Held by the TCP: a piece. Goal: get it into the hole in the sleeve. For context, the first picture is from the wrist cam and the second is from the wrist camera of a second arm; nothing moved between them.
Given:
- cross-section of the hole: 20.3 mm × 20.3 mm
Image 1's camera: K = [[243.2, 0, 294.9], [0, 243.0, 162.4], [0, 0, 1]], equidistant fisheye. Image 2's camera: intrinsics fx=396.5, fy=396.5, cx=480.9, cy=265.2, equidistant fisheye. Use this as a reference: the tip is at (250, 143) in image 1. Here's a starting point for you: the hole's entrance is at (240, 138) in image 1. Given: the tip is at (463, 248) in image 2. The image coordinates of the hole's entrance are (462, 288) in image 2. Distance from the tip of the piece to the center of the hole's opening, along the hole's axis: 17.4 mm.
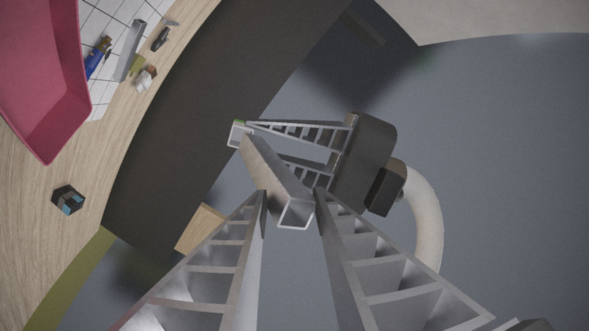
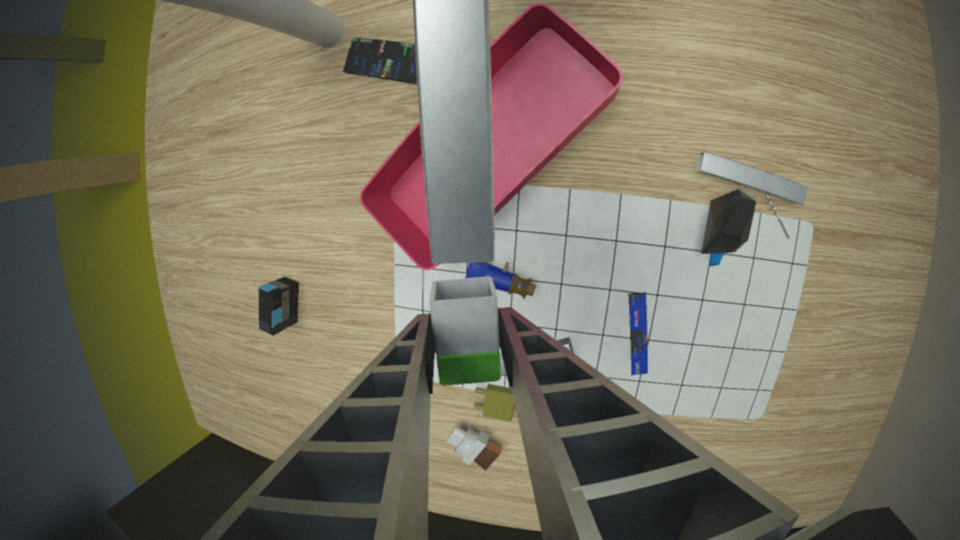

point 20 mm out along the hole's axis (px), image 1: (240, 143)
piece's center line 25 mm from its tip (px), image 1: (256, 152)
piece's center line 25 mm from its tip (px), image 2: (459, 176)
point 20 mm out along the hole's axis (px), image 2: (458, 235)
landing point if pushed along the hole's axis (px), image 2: (467, 297)
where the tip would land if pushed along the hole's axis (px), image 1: (249, 139)
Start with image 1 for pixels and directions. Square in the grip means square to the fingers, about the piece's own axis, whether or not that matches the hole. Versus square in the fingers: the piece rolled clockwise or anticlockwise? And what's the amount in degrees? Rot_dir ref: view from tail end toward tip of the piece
25.7° clockwise
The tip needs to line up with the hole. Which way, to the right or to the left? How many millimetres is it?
10.0 mm left
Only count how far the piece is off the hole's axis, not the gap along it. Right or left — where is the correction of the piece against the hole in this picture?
Left
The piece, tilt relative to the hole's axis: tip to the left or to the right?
left
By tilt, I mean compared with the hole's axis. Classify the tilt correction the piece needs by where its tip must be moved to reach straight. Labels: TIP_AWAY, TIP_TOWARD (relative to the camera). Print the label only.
TIP_AWAY
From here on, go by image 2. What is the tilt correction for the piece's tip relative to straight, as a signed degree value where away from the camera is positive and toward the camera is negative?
-11.7°
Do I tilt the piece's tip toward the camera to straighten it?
Yes.
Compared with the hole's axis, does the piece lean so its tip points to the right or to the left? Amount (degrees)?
0.7° left
